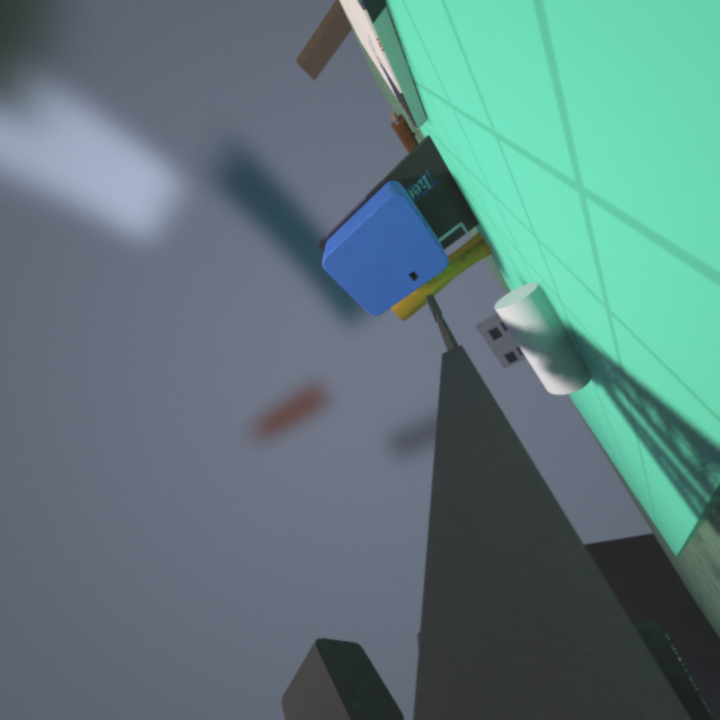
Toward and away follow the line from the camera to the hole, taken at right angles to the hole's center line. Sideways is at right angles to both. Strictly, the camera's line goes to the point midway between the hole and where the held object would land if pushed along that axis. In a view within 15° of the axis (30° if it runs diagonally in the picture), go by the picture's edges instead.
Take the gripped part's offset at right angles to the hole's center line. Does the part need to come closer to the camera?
No.
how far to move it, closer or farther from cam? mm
farther, 5.6 mm
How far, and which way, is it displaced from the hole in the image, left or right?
4.7 mm right
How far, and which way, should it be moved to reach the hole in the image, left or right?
4.7 mm left
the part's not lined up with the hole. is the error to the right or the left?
to the right
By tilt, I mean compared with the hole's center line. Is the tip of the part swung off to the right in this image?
No.
